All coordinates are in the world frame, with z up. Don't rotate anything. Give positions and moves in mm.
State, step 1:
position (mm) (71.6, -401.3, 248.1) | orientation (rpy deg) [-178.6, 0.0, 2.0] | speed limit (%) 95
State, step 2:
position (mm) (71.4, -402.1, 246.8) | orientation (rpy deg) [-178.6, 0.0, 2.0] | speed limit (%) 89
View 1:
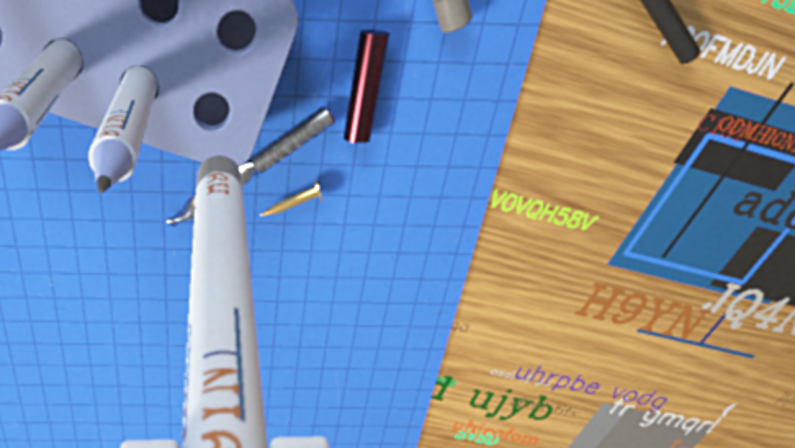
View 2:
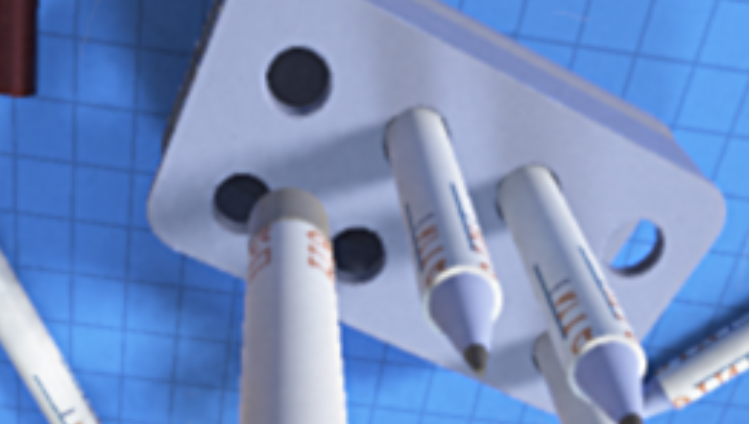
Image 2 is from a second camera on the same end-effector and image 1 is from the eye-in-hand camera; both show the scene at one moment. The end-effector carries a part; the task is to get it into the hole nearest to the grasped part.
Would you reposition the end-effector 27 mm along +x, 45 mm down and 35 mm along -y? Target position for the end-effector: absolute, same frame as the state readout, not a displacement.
(98.4, -437.1, 201.8)
